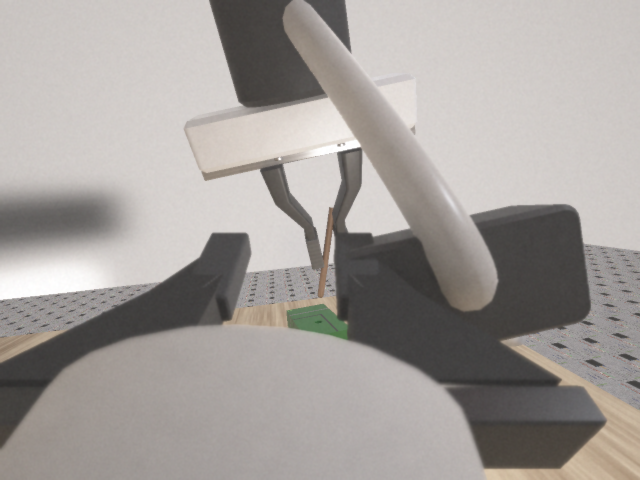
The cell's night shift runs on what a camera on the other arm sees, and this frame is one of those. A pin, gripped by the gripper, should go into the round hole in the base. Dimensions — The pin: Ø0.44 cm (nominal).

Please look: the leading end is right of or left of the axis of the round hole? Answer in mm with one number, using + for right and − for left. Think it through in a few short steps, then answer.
Leading end at (320, 297), round hole at (318, 321)
Gap along the axis ≈ 16.3 mm
Pushed straight in, it lands at (322, 320)
Its miss has a component of 3.9 px right
Scale that way ≈ 1.46 px/mm
Offset = 3.9 / 1.46 = 2.7 mm
Answer: 2.7
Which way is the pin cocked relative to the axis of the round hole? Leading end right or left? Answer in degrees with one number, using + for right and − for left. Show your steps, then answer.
Leading end at (320, 297)
50 mm back along its center line: (330, 224)
If it were straight, that would be at (314, 224)
The difference has a component of 15.9 px right
At about 1.52 px/mm, that's 15.9 / 1.52 = 10.5 mm
Its top leans asin(10.5 / 50) = 12° that way, so its leading end points left
Answer: -12
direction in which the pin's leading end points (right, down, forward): [-0.13, 0.98, 0.13]
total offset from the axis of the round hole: 3.0 mm
